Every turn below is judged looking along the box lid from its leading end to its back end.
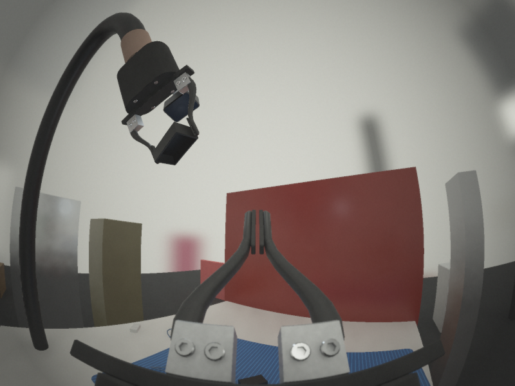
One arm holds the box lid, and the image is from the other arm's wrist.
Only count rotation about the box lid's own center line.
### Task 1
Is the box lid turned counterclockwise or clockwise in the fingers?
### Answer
counterclockwise

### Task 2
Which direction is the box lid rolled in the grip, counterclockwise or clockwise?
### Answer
counterclockwise
